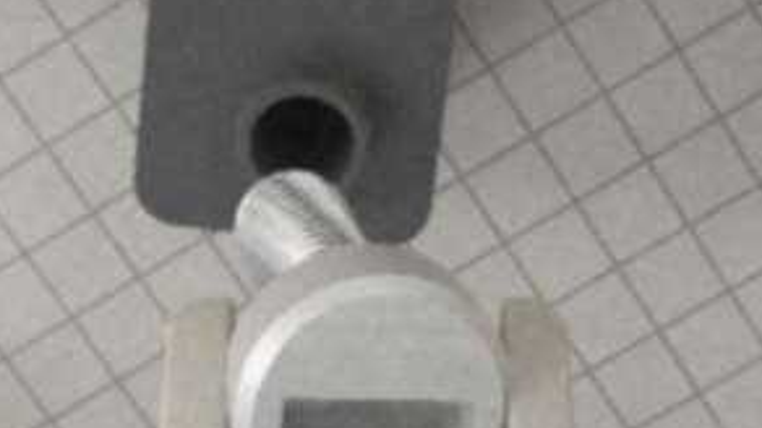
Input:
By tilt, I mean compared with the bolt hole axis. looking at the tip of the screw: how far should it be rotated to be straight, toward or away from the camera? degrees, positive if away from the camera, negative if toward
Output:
-3°
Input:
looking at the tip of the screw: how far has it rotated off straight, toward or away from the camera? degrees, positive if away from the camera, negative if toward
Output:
+3°
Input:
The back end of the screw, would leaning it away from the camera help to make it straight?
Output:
Yes
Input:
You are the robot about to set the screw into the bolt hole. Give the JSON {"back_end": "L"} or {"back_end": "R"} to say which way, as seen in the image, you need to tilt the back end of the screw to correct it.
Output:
{"back_end": "L"}
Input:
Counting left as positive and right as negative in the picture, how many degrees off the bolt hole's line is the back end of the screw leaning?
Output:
-11°
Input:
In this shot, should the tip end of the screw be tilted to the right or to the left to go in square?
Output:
It should be tilted to the right.
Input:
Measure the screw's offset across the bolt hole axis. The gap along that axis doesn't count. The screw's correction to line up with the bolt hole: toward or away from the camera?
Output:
Away
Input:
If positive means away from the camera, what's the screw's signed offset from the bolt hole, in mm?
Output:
-2.6 mm
